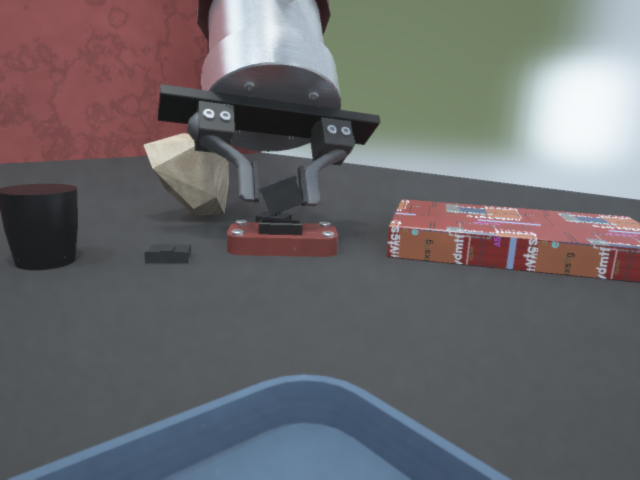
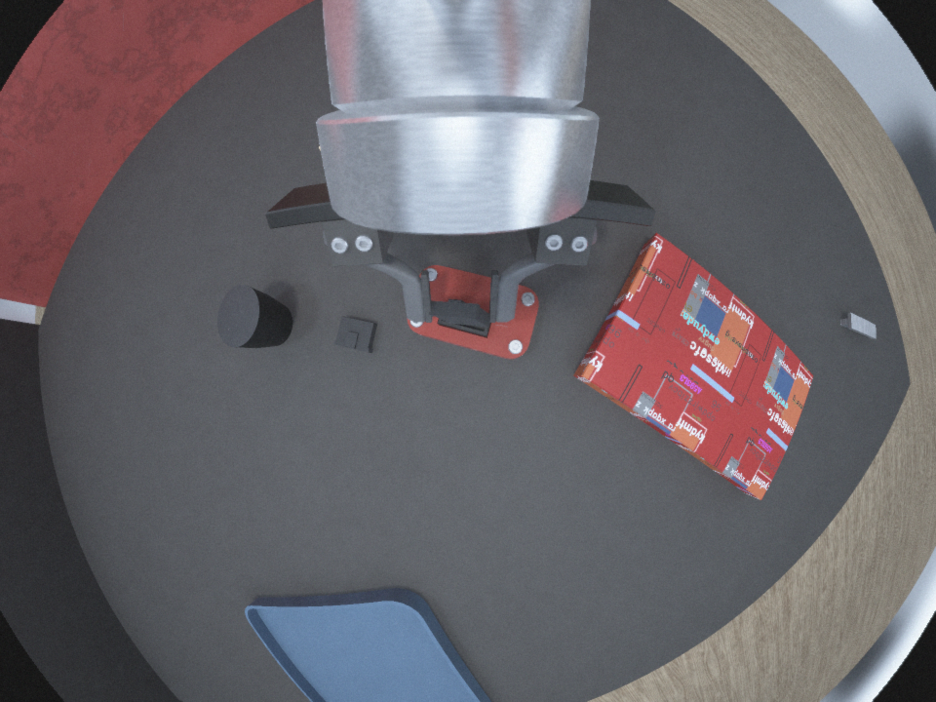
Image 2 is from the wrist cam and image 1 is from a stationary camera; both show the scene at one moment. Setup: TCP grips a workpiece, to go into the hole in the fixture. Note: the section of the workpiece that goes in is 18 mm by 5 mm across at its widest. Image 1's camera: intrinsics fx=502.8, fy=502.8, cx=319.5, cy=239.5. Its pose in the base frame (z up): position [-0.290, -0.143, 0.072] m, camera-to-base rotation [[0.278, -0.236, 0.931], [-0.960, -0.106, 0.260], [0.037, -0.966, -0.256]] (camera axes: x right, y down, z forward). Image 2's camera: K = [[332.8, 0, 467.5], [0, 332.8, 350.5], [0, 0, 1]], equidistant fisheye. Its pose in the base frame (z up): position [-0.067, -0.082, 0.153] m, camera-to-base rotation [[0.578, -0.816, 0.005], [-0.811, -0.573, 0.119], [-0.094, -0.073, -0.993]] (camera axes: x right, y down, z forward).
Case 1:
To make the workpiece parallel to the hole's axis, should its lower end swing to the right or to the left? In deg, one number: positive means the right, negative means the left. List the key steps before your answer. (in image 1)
Lower end at (286, 208)
10 mm back along its center line: (279, 190)
If it were straight, that would be at (287, 189)
The difference has a component of 7.3 px to the left
At about 2.01 px/mm, that's 7.3 / 2.01 = 3.6 mm
Its top leans asin(3.6 / 10) = 21° that way, so its lower end points to the right
Answer: -21

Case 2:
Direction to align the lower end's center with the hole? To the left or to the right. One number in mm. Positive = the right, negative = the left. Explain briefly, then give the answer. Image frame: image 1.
Lower end at (286, 208), hole at (280, 221)
Gap along the axis ≈ 6.8 mm
Pushed straight in, it lands at (286, 221)
Its miss has a component of 5.9 px to the right
Scale that way ≈ 1.98 px/mm
Offset = 5.9 / 1.98 = 3.0 mm
Answer: -3.0

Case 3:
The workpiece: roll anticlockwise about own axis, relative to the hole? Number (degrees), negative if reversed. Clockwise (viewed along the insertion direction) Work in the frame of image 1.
5

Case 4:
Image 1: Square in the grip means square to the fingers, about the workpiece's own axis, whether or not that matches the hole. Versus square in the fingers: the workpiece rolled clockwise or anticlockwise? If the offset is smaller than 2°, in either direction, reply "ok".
clockwise
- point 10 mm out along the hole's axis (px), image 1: (281, 202)
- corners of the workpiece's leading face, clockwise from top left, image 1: (269, 214), (303, 201), (304, 203), (270, 215)
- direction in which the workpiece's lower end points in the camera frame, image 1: [0.32, 0.91, 0.26]
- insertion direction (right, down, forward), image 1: [-0.04, 0.97, 0.26]
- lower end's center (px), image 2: (469, 319)
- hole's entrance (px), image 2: (464, 319)
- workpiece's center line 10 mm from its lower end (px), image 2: (458, 312)
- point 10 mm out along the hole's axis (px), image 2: (461, 315)
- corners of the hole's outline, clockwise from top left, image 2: (445, 307), (487, 318), (483, 331), (441, 320)
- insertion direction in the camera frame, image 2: [0.09, 0.07, 0.99]
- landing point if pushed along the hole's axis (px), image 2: (471, 321)
